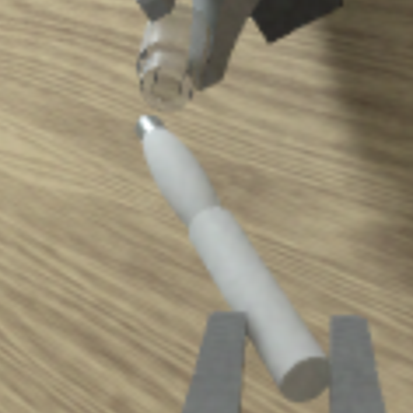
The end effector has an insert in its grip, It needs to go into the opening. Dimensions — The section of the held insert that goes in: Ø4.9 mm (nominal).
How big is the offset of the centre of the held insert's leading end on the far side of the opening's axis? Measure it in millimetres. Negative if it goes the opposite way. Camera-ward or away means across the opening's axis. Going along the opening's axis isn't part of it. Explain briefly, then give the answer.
Tip at (147, 126), opening at (166, 88)
Gap along the axis ≈ 14.4 mm
Pushed straight in, it lands at (157, 85)
Its miss has a component of 1.4 px towards the camera
Scale that way ≈ 4.9 px/mm
Offset = 1.4 / 4.9 = 0.3 mm
So: -0.3
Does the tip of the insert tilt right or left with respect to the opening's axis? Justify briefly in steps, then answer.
Tip at (147, 126)
50 mm back along its center line: (255, 296)
If it were straight, that would be at (105, 311)
The difference has a component of 143.1 px right
At about 7.25 px/mm, that's 143.1 / 7.25 = 19.7 mm
Its tail end leans asin(19.7 / 50) = 23° that way, so its tip points left
So: Left
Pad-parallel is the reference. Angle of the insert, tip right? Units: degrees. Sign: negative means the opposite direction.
-24
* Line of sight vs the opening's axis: 29°
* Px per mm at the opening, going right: 5.6
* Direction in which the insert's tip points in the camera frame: [-0.37, -0.55, 0.75]
